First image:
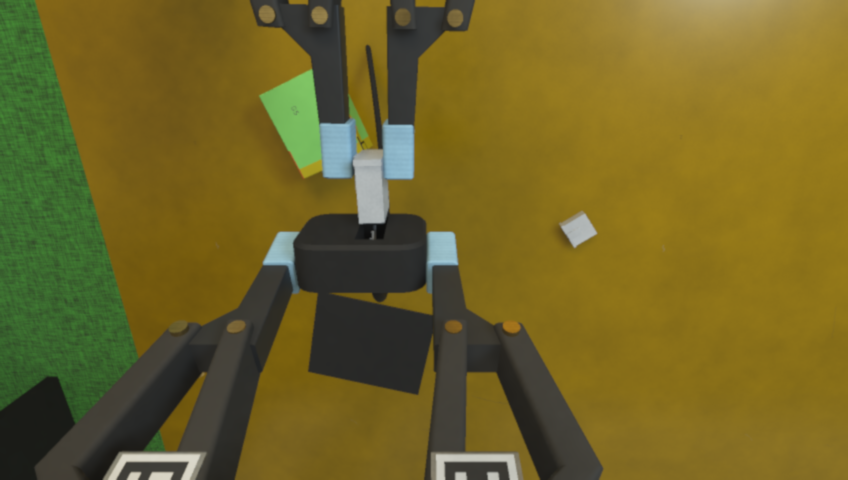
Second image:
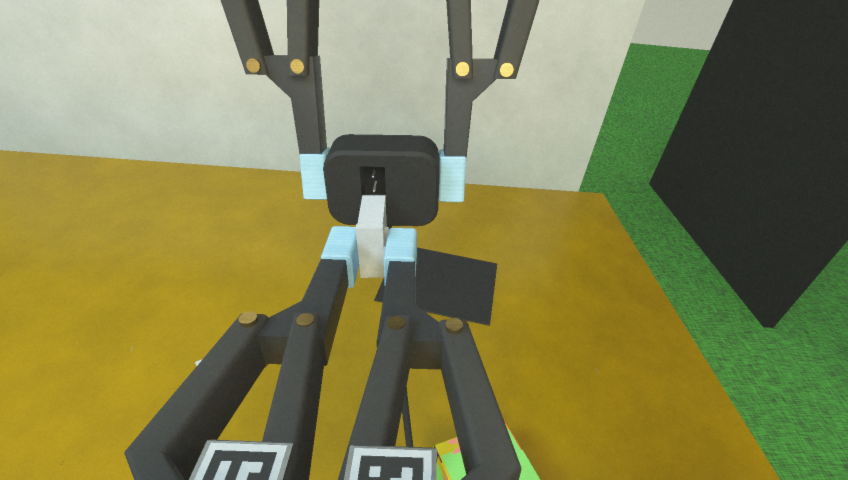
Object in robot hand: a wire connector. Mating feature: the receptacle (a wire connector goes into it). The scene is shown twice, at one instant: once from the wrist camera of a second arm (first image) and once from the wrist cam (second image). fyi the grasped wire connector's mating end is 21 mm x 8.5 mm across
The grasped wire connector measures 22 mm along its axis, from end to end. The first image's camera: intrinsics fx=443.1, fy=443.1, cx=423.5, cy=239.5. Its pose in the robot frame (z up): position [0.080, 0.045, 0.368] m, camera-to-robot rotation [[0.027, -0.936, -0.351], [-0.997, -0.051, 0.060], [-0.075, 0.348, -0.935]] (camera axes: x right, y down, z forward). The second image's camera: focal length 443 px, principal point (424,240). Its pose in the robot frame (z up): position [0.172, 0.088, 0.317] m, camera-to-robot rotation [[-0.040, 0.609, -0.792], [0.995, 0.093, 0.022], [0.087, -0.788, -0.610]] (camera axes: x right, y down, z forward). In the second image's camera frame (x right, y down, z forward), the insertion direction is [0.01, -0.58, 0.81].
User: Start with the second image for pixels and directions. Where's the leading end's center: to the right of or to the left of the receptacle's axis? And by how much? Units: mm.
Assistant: Right, 2.5 mm
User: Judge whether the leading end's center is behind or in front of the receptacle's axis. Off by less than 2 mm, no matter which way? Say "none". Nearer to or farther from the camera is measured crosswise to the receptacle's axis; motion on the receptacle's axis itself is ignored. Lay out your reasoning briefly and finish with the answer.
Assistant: The second image: leading end at (375,218), receptacle at (373,192)
The first image: leading end at (375,214), receptacle at (372,227)
Let g be the gap along the axis, d the offset away from the second image's camera, and s the offset to the right in the second image
s ≈ 2.5 mm
In the second image it looks 9.3 mm out along the axis: 0.51 g + 0.86 d - 0.01 s = 9.3
In the first image it looks 4.4 mm out along the axis: 0.94 g + 0.33 d + 0.12 s = 4.4
Solving: g = 0.7 mm, d = 10.4 mm
=> Behind
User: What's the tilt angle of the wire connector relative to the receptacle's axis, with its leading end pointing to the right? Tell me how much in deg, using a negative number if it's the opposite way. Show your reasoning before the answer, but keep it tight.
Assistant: Leading end at (375,218)
20 mm back along its center line: (371,251)
If it were straight, that would be at (369,249)
The difference has a component of 2.2 px to the right
At about 2.87 px/mm, that's 2.2 / 2.87 = 0.8 mm
Its rear end leans asin(0.8 / 20) = 2° that way, so its leading end points to the left
=> -2
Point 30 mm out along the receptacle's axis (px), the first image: (368,137)
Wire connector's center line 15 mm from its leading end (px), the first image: (372,173)
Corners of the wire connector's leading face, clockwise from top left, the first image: (366,207), (389,206), (384,223), (359,224)
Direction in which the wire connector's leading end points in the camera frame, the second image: [-0.02, -0.62, 0.78]
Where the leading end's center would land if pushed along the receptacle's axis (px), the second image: (375,217)
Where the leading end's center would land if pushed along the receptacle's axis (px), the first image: (375,216)
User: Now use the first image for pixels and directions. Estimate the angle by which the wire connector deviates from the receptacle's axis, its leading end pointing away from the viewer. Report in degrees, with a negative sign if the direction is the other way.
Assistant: -3
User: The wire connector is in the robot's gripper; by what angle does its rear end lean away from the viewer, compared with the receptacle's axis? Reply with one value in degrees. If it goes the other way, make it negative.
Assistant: 3
